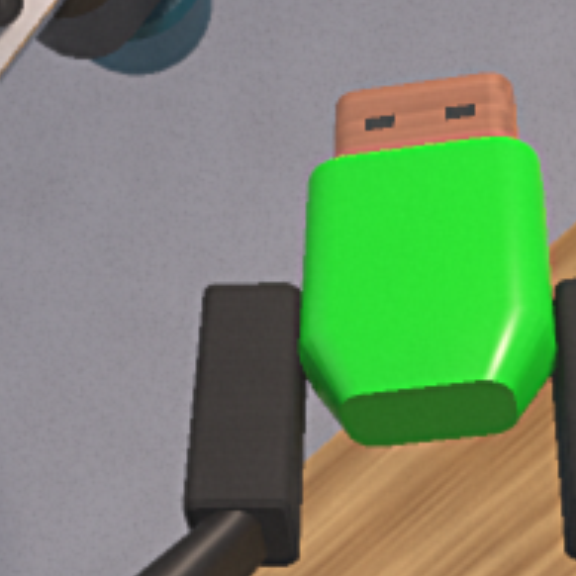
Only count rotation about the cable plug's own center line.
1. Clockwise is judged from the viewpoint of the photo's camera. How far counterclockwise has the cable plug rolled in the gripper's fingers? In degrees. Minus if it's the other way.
10

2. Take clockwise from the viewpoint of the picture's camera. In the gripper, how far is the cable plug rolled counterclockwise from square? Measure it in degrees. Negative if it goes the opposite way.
10
